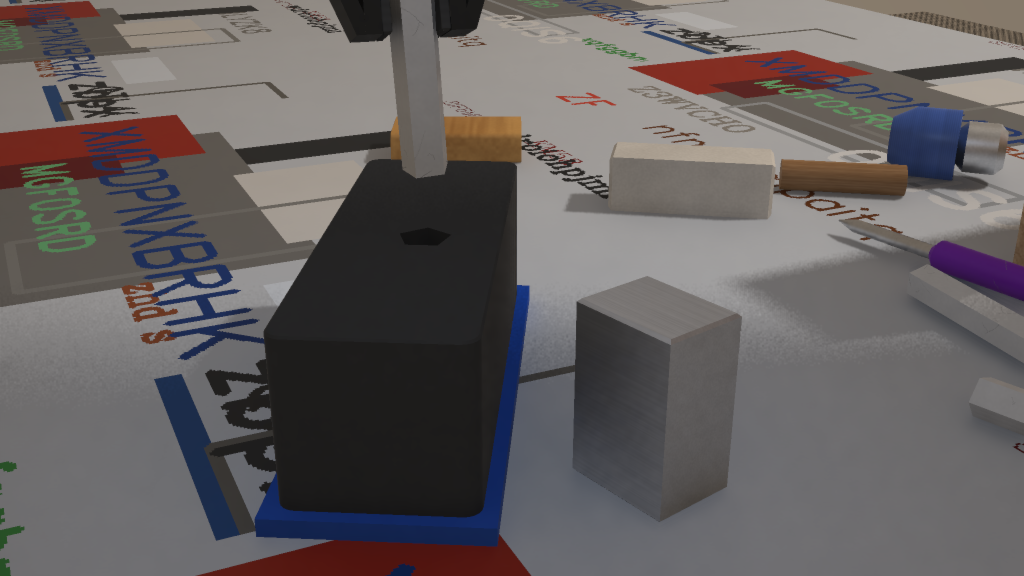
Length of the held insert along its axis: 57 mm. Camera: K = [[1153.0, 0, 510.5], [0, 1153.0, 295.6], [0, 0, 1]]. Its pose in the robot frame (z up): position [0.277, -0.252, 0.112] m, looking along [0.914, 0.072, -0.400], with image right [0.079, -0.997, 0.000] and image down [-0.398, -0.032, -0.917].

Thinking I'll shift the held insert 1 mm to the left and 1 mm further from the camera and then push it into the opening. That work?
Not yet. Swing the held insert's top 3° to the right and 5° further from the camera, pivoting on its tip. Turn it 19° clockwise, as seen from its top. Then make that move, and guide it straight in.
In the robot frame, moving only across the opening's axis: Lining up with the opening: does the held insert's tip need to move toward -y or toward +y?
+y
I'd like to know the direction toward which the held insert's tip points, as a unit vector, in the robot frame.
[0.10, -0.04, -0.99]
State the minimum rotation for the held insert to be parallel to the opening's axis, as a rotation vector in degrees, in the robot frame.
[2, 6, 0]
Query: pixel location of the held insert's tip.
(426, 169)
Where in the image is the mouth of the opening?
(424, 237)
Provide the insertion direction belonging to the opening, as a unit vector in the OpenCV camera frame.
[0.00, 0.92, 0.40]
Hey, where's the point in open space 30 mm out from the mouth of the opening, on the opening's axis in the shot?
(419, 79)
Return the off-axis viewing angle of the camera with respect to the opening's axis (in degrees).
69
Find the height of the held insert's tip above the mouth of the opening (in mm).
14
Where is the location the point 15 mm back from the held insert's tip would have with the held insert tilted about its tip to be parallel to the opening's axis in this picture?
(424, 88)
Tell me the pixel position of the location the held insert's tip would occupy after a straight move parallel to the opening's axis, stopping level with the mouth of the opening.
(428, 238)
